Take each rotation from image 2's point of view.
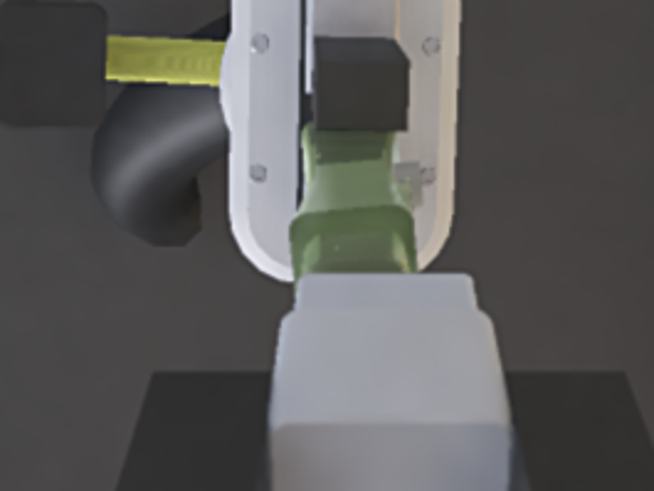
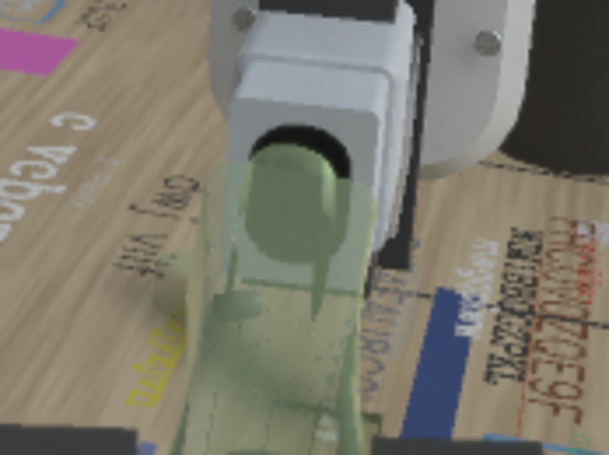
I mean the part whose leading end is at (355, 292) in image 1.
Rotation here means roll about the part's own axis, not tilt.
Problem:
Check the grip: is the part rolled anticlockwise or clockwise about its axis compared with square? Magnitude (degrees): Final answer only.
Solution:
7° clockwise
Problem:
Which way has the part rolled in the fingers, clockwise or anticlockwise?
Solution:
clockwise
